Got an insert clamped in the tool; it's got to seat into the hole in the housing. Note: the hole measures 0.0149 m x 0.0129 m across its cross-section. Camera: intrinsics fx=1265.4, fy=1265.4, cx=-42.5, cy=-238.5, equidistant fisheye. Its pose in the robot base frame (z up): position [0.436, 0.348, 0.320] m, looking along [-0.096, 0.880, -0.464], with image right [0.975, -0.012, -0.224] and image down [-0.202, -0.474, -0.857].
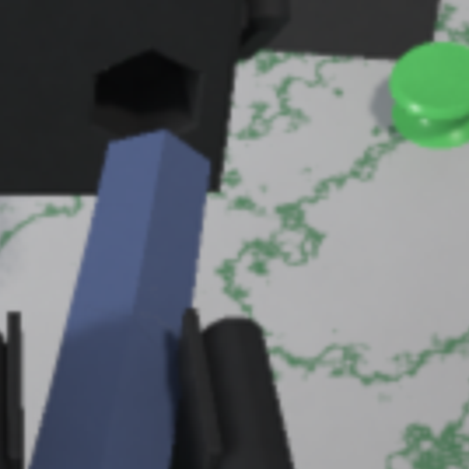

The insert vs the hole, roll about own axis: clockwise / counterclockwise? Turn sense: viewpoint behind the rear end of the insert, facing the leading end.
Clockwise
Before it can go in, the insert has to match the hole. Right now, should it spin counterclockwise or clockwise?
counterclockwise
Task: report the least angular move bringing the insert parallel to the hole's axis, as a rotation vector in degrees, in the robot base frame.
[2, 2, 12]
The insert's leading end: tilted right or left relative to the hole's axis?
Right
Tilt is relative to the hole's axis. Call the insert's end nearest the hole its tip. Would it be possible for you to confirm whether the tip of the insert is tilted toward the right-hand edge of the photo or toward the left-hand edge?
It is tilted toward the right-hand edge.
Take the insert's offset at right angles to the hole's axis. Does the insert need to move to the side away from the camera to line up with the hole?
No
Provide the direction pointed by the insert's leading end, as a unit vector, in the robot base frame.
[0.21, 0.96, -0.18]
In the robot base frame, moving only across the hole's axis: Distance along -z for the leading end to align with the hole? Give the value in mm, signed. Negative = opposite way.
-2
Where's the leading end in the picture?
(154, 175)
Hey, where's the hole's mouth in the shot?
(146, 101)
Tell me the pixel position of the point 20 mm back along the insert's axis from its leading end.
(133, 291)
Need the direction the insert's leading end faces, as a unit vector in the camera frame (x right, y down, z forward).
[0.24, -0.34, 0.91]
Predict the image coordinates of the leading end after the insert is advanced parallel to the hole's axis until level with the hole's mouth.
(144, 114)
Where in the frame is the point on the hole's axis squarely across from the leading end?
(157, 161)
